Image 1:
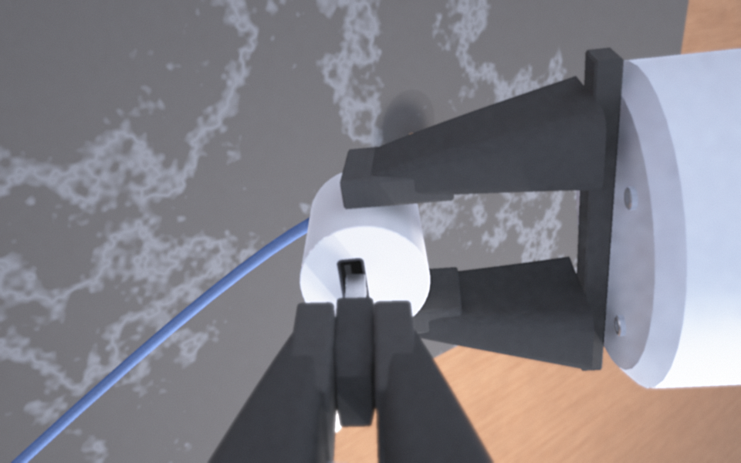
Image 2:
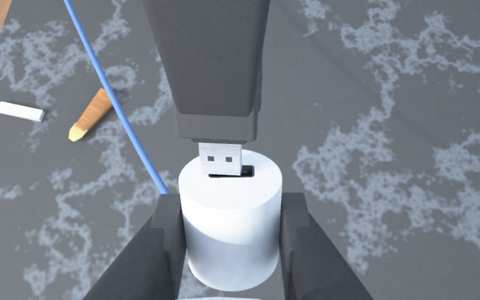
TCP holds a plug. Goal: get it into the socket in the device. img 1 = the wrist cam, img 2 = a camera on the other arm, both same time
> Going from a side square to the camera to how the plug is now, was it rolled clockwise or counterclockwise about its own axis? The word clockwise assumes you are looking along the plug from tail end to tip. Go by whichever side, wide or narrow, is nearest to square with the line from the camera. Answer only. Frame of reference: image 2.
Clockwise
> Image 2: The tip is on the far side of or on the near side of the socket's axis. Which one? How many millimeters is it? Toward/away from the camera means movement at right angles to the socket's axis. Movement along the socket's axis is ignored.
Near side, 0.2 mm
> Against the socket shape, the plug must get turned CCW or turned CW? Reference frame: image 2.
CCW
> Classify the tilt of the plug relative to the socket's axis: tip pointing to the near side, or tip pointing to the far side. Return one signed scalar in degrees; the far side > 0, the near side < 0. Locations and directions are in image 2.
0.0
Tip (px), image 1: (356, 294)
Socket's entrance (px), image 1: (353, 283)
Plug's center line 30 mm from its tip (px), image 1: (355, 382)
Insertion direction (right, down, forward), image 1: [-0.01, -0.48, 0.87]
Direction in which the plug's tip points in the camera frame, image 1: [-0.01, -0.48, 0.87]
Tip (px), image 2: (221, 170)
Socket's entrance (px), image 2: (231, 171)
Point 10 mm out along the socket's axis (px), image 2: (230, 143)
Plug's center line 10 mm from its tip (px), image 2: (220, 142)
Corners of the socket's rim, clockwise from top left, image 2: (211, 166), (252, 166), (252, 176), (210, 176)
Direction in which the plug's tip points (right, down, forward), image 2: [0.02, 0.84, 0.54]
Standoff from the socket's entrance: 0.6 mm
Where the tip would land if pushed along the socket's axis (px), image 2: (221, 172)
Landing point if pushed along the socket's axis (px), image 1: (356, 293)
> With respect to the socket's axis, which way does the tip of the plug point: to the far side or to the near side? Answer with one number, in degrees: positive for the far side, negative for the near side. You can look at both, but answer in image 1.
0.0
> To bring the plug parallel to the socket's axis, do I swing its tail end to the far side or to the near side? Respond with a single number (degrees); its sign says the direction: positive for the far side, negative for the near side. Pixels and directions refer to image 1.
0.0
